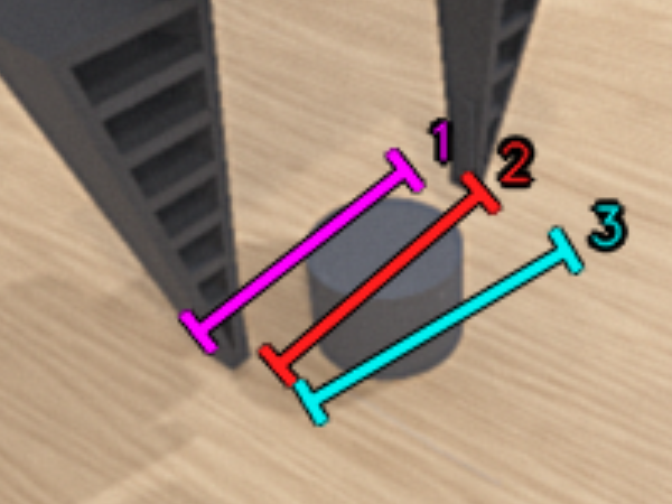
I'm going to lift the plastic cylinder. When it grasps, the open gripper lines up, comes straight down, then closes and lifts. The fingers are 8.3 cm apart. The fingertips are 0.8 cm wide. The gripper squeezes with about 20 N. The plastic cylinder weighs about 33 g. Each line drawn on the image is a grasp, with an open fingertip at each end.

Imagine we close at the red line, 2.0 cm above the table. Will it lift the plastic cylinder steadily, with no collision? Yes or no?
Yes
